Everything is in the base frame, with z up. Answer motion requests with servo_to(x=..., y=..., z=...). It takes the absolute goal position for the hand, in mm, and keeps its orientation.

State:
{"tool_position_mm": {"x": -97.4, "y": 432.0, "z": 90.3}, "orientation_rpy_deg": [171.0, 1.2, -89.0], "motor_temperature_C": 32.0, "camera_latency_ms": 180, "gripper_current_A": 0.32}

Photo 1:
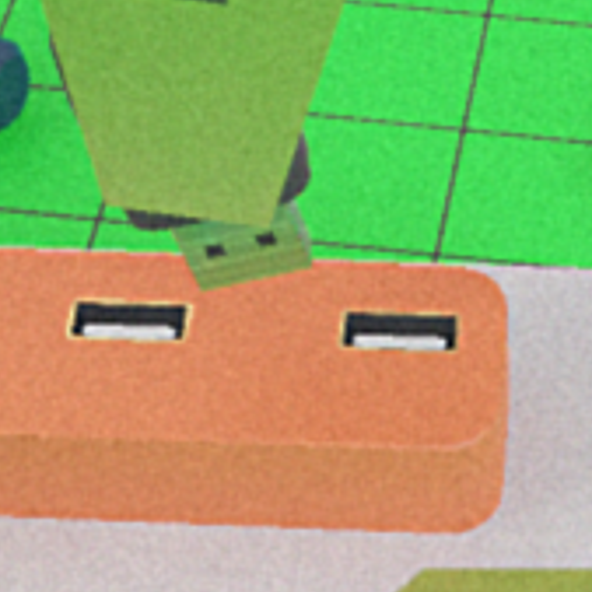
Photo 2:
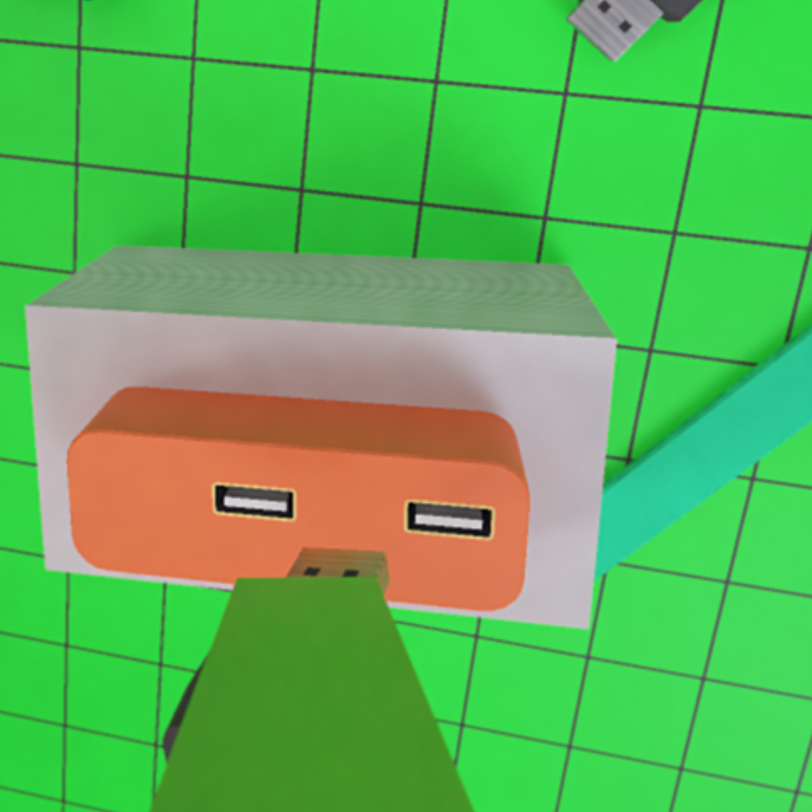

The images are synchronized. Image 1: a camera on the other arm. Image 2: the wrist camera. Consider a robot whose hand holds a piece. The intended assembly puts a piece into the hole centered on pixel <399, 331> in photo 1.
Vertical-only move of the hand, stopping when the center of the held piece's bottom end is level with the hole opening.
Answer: servo_to(x=-97.4, y=432.0, z=79.2)
